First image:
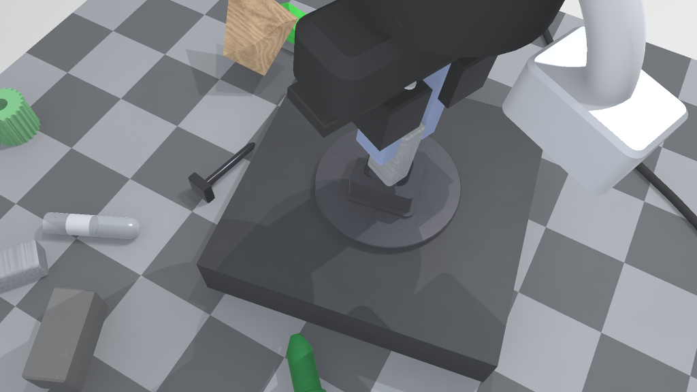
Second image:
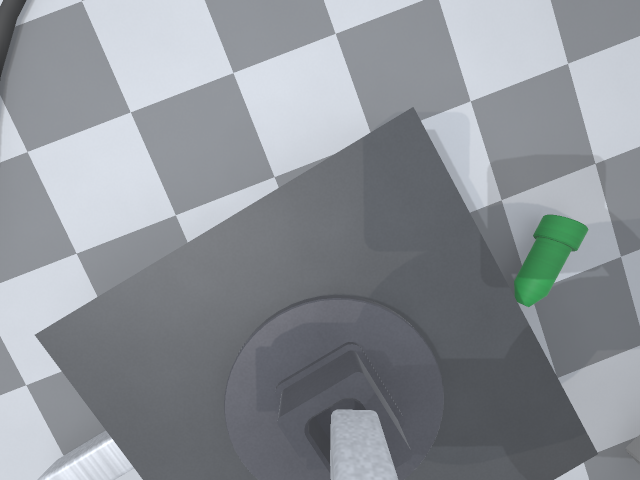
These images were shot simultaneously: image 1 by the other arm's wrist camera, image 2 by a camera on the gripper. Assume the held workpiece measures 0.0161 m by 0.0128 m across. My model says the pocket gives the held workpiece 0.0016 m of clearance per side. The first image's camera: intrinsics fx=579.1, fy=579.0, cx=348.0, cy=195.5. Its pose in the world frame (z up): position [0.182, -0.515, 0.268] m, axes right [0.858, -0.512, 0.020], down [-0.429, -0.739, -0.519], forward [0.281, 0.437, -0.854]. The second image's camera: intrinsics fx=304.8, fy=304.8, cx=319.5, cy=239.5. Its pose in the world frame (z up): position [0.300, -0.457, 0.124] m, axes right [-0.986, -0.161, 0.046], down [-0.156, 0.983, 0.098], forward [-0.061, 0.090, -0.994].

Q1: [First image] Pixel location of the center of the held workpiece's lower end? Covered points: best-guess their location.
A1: [387, 169]

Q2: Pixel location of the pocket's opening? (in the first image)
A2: [388, 166]

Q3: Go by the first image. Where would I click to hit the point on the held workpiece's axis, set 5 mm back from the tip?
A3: [389, 163]

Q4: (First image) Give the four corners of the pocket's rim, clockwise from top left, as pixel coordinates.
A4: [374, 147], [413, 159], [403, 186], [363, 174]

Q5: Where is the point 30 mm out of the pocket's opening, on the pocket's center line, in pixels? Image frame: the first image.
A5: [394, 126]

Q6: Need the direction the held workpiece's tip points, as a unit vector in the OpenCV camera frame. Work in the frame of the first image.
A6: [-0.11, 0.49, 0.87]

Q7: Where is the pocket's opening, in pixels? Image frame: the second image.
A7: [345, 438]

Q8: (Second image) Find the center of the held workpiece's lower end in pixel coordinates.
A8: [353, 437]

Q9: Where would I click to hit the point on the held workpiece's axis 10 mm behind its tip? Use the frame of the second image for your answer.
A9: [358, 465]

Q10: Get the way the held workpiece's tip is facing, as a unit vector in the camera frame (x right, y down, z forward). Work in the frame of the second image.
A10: [0.00, -0.01, 1.00]

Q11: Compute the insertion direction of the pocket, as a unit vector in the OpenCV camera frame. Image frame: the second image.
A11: [-0.05, -0.10, 0.99]

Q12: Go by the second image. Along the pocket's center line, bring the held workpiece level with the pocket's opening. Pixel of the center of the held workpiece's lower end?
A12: [353, 434]

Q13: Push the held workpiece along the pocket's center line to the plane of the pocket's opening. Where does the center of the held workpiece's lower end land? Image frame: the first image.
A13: [387, 170]

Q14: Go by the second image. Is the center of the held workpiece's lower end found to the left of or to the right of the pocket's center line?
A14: right

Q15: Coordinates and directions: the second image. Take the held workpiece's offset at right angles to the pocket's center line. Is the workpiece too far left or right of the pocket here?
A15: right

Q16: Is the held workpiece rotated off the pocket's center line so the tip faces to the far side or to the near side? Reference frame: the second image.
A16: far side

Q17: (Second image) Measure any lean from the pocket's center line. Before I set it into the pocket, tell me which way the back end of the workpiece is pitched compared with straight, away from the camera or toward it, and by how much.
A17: Toward the camera by 5°

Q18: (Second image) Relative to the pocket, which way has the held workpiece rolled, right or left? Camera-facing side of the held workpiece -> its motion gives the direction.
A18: right

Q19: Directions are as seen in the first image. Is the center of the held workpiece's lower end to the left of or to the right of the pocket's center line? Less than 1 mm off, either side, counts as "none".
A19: none

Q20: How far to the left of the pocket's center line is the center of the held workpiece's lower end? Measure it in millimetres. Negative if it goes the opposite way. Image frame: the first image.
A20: 0
